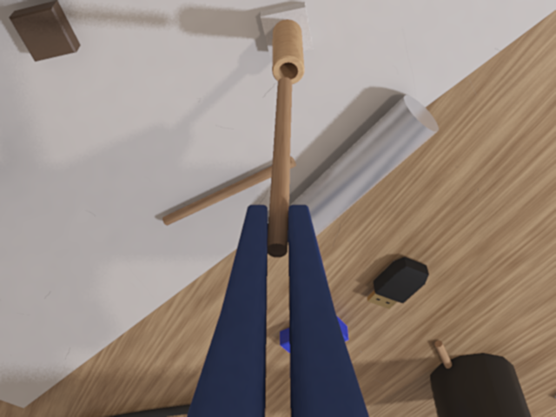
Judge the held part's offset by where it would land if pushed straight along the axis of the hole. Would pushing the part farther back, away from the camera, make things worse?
Yes
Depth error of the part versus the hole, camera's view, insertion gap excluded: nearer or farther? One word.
farther
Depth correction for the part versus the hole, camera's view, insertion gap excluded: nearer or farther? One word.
nearer
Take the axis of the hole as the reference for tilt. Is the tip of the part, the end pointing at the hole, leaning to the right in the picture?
Yes
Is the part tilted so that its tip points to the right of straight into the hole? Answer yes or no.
yes
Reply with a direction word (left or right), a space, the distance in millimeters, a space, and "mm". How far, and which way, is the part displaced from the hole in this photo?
left 1 mm
